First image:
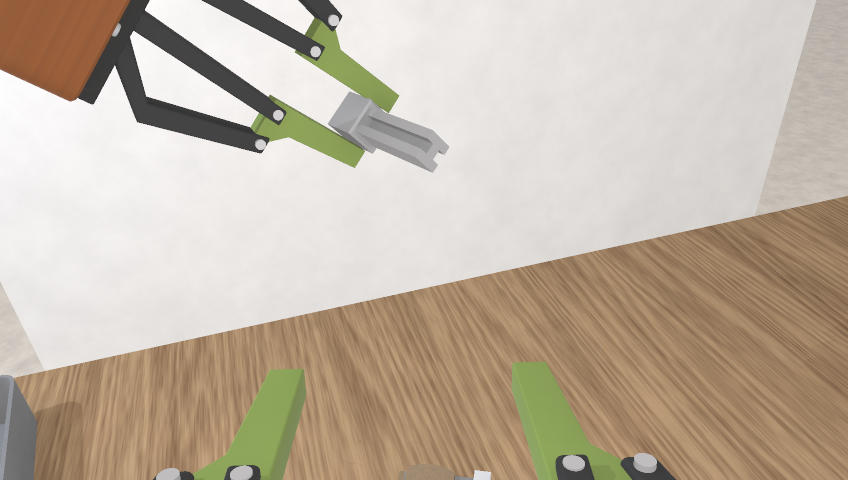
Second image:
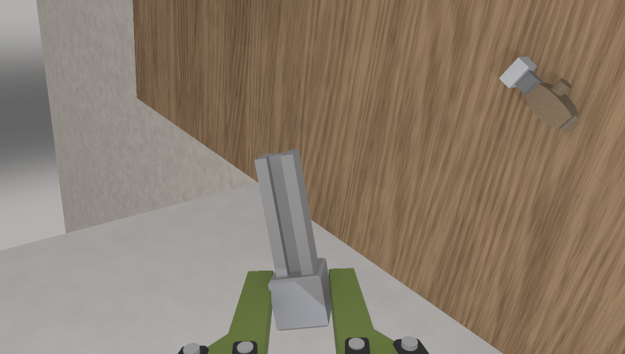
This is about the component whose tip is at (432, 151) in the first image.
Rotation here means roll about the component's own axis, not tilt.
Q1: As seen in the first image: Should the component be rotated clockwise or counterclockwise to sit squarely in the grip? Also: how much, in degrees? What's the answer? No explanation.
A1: Counterclockwise, 8 degrees
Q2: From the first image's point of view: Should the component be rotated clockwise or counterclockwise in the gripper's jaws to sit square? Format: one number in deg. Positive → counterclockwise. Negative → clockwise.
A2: 8
